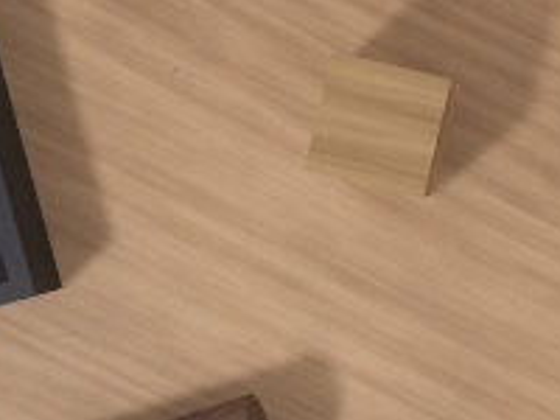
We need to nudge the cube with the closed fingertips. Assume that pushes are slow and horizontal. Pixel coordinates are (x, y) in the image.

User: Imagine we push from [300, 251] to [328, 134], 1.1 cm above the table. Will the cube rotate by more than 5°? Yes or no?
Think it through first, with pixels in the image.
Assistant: In the image, it goes mostly up.
The center of mass is at [384, 125].
The push's line passes left of the center of mass.
Pushing up, left of the center of mass, turns it clockwise.
Answer: Yes
